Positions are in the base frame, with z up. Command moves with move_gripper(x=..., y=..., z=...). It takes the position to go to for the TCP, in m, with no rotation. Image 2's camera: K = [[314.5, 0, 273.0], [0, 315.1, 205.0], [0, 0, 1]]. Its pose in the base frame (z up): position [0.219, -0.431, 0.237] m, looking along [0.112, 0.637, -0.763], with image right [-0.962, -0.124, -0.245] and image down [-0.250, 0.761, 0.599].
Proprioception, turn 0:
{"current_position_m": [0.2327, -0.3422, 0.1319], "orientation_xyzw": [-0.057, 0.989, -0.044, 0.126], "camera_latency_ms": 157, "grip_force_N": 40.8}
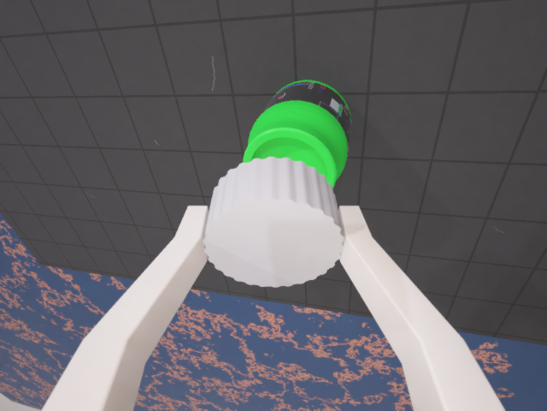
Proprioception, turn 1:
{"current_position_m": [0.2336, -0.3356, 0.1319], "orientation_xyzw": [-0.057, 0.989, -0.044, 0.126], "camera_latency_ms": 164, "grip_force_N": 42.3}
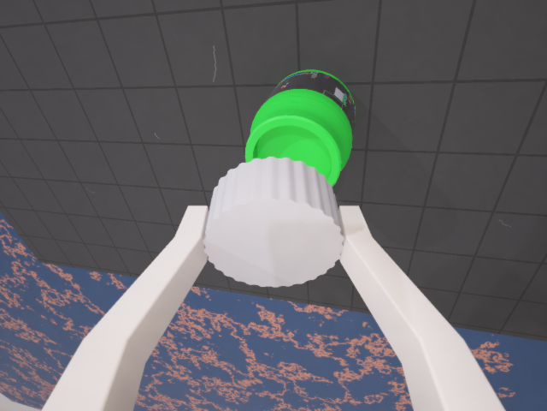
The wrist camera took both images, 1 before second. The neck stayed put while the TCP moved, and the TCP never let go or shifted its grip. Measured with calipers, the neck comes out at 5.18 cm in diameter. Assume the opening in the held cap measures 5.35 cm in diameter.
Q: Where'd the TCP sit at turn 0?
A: [0.2327, -0.3422, 0.1319]
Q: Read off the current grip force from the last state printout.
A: 42.3 N
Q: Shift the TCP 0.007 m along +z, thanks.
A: move_gripper(x=0.2336, y=-0.3356, z=0.1389)
